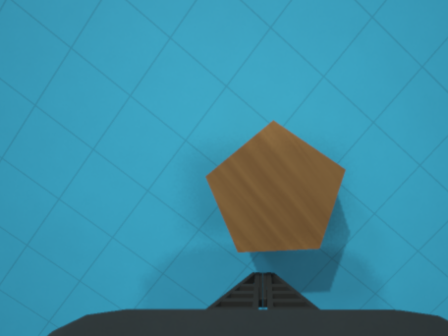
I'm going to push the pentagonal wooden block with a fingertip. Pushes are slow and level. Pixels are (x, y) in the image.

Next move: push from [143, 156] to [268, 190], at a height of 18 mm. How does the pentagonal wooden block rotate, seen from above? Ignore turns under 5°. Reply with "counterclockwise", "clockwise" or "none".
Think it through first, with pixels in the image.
In the image, it goes mostly right.
The center of mass is at [274, 189].
The push's line passes through the center of mass.
Pushing right, through the center of mass, slides it with almost no turn.
Answer: none
